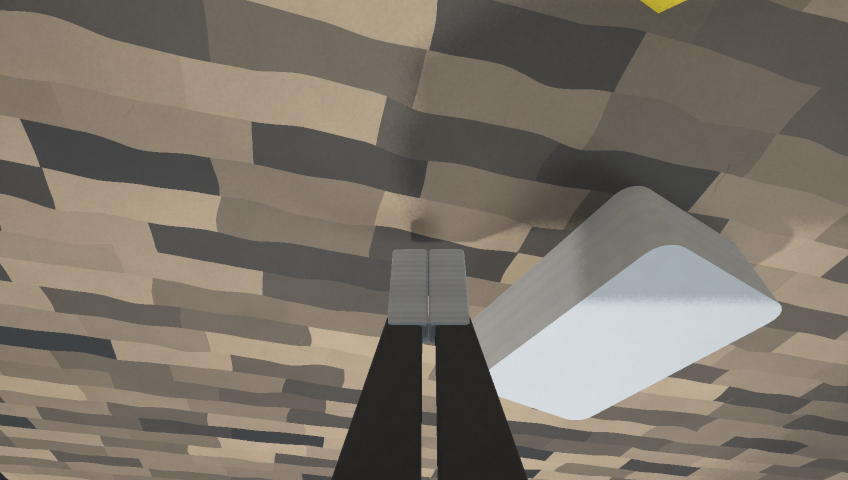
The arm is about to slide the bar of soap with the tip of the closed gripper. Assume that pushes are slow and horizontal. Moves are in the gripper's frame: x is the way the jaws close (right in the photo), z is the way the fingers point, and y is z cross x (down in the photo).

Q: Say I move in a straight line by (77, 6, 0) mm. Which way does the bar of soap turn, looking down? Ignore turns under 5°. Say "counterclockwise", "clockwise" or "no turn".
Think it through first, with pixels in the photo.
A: The push goes from (428, 258) to (694, 273).
In the photo, it goes mostly right.
The center of mass is at (601, 320). Projected to the push's height, it's at (599, 314).
The push's line passes above the center of mass.
Pushing right, above the center of mass, turns it clockwise.
Answer: clockwise
